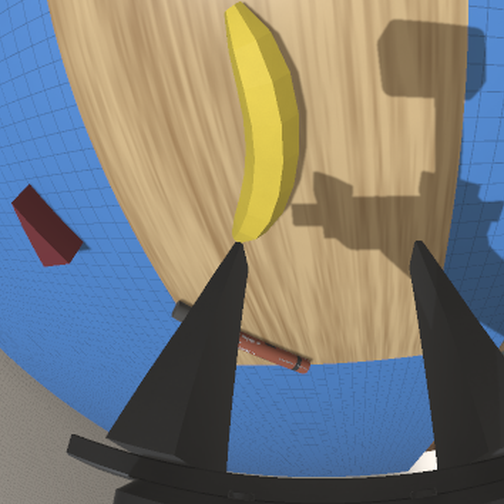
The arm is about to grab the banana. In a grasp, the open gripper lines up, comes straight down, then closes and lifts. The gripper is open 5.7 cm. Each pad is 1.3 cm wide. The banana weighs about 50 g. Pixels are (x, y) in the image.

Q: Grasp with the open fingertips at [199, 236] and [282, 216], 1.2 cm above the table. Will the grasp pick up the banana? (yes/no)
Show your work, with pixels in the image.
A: Way in: a finger hits the banana at [277, 213].
Answer: no
